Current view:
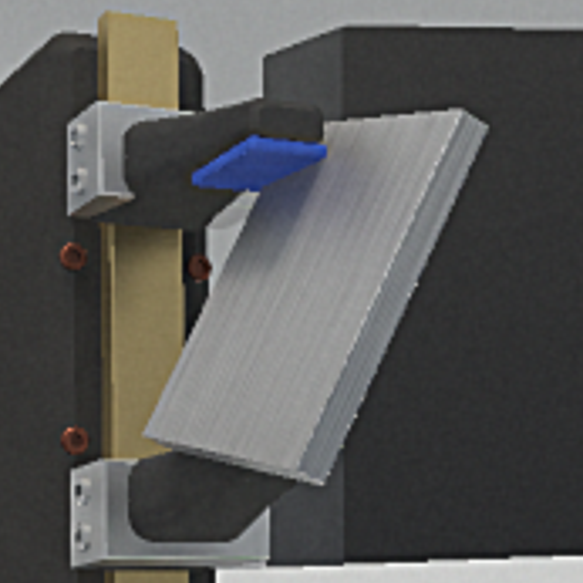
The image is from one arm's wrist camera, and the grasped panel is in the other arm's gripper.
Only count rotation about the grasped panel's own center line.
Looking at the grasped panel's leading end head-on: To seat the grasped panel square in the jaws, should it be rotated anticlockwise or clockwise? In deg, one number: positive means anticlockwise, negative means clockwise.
23

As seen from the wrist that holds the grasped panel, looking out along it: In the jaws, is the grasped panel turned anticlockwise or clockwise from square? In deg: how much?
23° anticlockwise

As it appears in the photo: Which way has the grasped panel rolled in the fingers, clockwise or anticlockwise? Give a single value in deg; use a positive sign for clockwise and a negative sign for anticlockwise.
23

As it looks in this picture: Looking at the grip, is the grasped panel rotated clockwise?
yes
